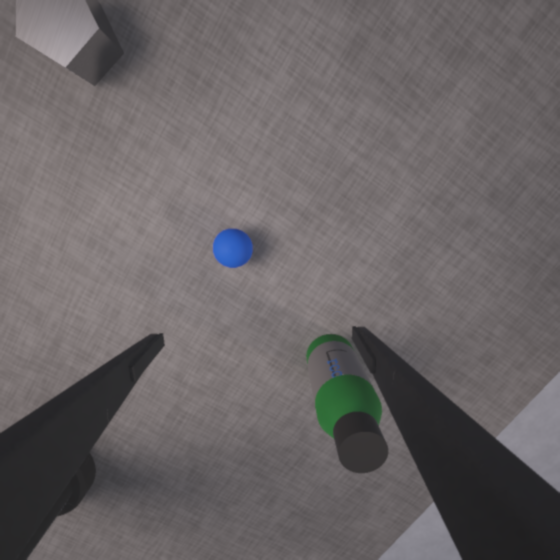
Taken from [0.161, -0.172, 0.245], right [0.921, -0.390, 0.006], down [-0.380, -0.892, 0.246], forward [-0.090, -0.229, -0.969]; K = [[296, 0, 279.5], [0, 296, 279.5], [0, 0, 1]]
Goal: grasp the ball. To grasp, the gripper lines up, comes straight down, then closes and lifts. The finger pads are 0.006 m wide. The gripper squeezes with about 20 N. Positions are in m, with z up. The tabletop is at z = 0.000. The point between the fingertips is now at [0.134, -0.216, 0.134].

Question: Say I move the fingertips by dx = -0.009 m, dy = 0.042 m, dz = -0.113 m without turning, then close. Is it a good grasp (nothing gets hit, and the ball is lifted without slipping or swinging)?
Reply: No

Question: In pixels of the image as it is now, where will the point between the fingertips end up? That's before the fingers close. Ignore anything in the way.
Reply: [234, 227]

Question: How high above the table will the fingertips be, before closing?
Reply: 0.020 m
